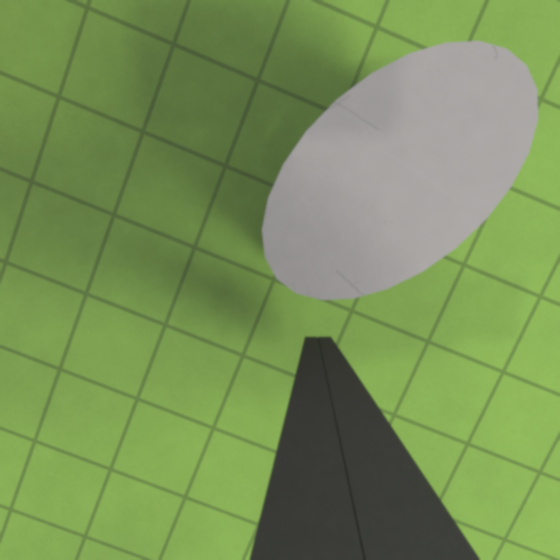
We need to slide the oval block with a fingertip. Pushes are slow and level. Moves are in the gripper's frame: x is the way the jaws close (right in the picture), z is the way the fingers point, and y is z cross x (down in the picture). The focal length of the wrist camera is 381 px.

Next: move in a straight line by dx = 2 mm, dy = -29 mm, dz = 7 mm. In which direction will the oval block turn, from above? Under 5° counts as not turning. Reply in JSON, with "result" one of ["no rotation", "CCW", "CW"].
{"result": "CW"}
